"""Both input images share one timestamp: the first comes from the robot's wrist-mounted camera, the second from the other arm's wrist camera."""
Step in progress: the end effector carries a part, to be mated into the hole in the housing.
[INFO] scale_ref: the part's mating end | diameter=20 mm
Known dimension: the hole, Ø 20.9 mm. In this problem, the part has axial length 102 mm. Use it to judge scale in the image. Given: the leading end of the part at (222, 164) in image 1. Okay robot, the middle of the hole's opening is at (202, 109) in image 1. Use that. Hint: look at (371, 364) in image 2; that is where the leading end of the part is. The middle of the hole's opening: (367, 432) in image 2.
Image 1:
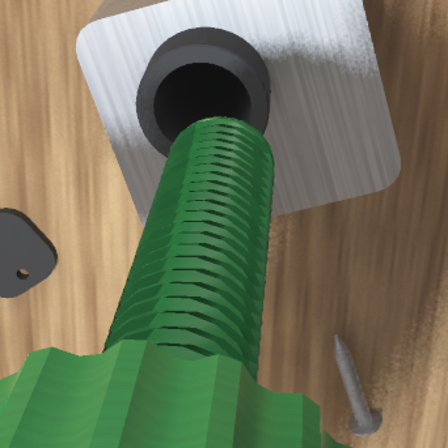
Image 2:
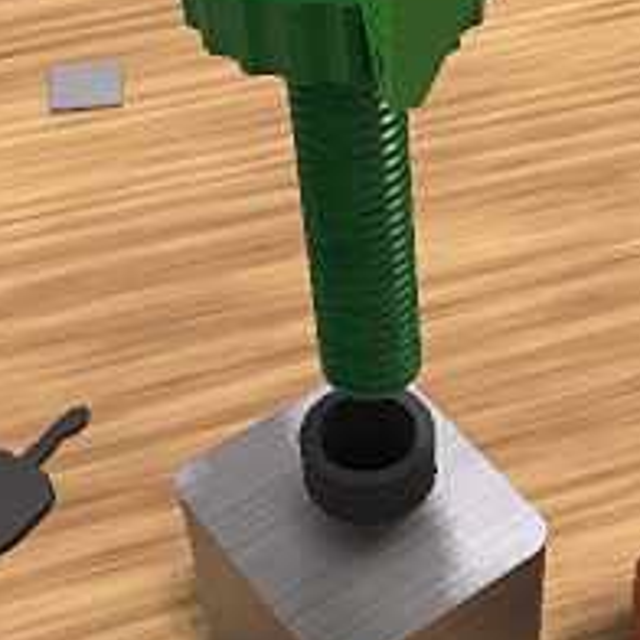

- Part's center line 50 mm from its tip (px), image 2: (354, 171)
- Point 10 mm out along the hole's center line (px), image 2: (365, 401)
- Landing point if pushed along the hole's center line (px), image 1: (231, 108)
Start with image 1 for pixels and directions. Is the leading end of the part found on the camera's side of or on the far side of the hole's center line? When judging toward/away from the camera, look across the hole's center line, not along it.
Camera's side
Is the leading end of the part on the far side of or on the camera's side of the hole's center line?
Camera's side
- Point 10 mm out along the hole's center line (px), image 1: (198, 126)
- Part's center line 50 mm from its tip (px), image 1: (189, 320)
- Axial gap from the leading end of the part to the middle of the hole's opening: 2.84 cm
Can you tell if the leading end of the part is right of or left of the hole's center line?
Right
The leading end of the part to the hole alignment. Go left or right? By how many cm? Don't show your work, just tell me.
Left, 0.59 cm
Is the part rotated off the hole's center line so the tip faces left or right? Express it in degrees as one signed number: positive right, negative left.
1
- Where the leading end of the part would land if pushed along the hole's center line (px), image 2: (377, 453)
